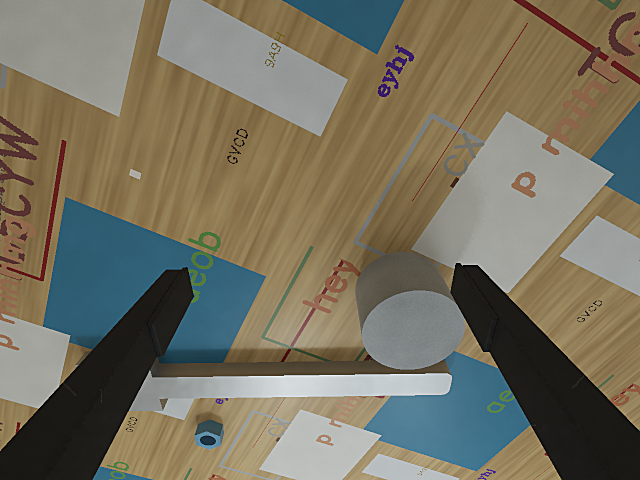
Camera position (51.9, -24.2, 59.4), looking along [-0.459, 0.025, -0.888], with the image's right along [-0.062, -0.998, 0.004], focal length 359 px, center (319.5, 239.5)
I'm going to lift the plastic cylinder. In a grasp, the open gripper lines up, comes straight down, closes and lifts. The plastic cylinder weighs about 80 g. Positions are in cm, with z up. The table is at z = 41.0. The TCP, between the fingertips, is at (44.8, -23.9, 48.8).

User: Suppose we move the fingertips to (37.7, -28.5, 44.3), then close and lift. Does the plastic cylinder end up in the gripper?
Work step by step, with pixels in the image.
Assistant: Open fingertips: (328, 338) and (494, 335)
Their height above the table: 3.3 cm
Way in: clear.
The fingers overlap it by 0.6 cm from their tips.
Width at the pads: 5.3 cm
Once gripped, the pads press on it about 10° from head-on.
Weight: about 80 g
Center of mass: (405, 309), 0.9 cm horizontally from the middle of where it's gripped
The pads can hold that.
Answer: Yes.
